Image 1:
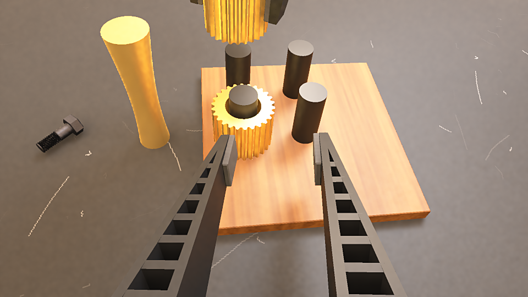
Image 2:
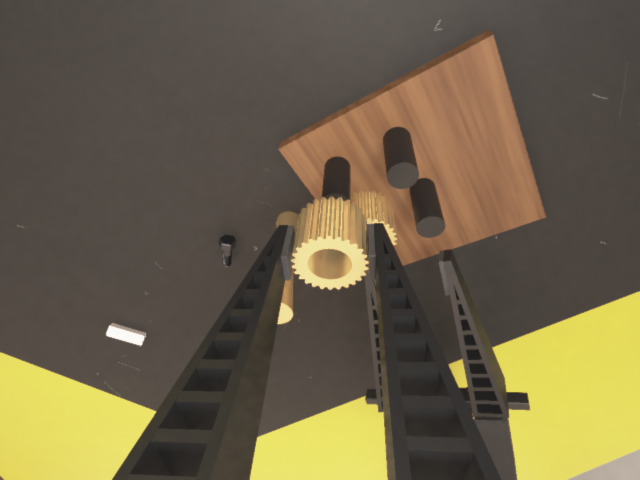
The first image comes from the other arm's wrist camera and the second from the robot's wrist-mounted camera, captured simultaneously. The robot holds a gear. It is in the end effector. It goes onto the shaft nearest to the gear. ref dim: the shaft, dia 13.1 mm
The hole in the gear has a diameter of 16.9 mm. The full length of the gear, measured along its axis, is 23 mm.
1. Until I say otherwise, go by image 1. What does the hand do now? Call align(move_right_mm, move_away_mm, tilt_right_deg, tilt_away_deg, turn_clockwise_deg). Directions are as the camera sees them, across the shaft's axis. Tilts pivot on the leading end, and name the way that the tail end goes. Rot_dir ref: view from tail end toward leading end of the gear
align(0.8, -0.7, 0, 0, 0)
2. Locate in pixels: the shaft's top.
[238, 49]
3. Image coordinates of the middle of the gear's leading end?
[236, 25]
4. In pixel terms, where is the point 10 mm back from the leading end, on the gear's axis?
[236, 5]
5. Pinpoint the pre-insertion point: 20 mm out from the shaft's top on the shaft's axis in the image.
[238, 13]
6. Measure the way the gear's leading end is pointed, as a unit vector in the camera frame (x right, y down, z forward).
[-0.06, 0.61, 0.79]
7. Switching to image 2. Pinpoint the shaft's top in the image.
[335, 205]
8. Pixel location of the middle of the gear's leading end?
[332, 224]
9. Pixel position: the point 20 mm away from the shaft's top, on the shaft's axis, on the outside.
[334, 235]
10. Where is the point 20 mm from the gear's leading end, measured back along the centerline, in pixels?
[330, 258]
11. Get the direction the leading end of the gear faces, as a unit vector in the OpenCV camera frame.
[0.06, -0.68, 0.73]
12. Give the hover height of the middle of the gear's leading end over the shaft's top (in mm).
13 mm
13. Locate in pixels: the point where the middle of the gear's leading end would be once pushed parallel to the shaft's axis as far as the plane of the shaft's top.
[333, 204]
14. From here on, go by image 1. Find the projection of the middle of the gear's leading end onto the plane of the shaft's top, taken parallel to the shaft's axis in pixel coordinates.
[236, 48]
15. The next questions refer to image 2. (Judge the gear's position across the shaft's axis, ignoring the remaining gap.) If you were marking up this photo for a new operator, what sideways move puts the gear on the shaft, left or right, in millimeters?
Right, 1 mm
